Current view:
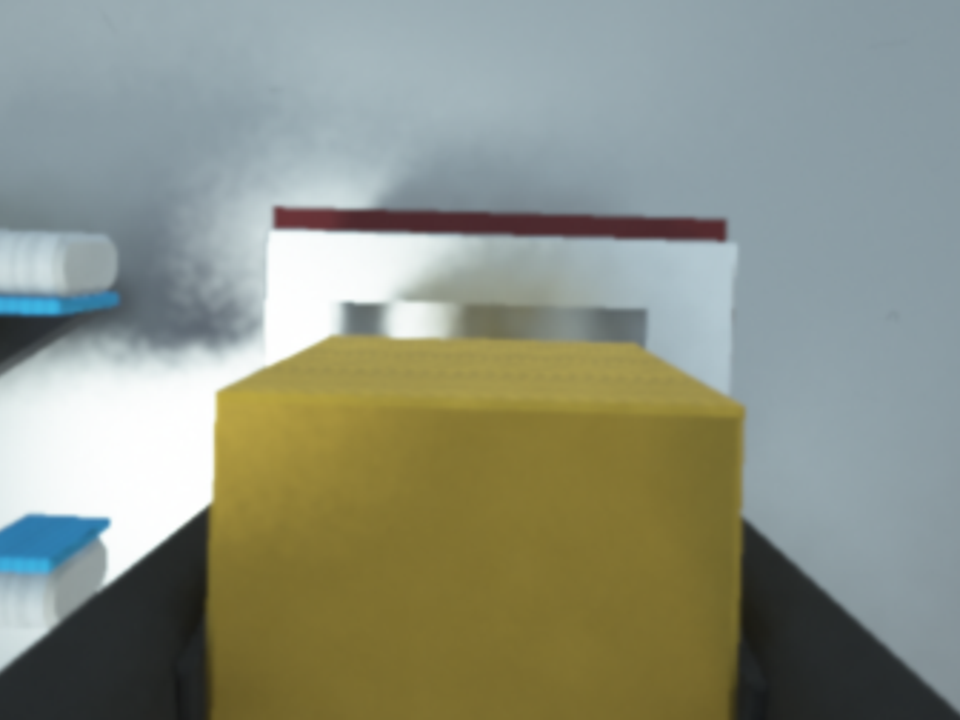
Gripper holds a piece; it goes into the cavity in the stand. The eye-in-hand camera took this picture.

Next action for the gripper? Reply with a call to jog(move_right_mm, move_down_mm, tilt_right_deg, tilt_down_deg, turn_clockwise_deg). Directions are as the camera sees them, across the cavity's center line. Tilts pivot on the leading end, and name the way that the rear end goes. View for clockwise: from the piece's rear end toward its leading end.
jog(1.0, 0.0, 0, 0, 0)
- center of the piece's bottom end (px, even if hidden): [477, 490]
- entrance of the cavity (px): [484, 462]
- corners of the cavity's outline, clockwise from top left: [330, 300], [647, 309], [637, 624], [321, 615]
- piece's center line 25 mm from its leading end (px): [475, 538]
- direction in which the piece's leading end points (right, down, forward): [0.01, -0.01, 1.00]
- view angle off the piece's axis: 13°
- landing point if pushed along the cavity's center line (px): [477, 462]
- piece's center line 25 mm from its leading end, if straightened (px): [476, 539]
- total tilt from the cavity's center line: 0°
